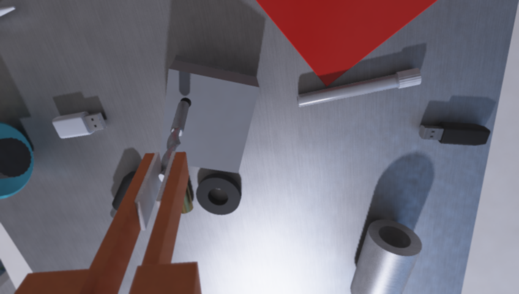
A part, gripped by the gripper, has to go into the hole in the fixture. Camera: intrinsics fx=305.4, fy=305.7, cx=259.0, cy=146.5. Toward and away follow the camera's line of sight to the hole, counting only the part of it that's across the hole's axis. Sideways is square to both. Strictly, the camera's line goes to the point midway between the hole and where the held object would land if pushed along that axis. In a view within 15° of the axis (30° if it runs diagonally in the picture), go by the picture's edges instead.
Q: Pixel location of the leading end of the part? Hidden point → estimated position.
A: [183, 105]
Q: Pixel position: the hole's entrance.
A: [185, 102]
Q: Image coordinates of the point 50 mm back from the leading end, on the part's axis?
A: [171, 153]
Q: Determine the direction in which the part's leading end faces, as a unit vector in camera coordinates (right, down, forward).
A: [-0.09, -0.56, 0.82]
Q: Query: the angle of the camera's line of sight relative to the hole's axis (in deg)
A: 23°
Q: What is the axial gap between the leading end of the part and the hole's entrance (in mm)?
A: 4.4 mm
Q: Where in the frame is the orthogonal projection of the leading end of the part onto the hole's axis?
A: [184, 105]
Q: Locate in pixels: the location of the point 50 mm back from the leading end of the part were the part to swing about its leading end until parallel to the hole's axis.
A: [169, 145]
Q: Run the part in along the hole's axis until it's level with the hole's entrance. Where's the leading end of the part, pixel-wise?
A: [184, 102]
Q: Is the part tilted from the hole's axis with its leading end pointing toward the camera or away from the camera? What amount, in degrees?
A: toward, 4°
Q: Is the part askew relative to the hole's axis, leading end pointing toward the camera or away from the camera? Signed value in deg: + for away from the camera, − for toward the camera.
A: -4
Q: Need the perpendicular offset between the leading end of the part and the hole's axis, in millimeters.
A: 0.7 mm
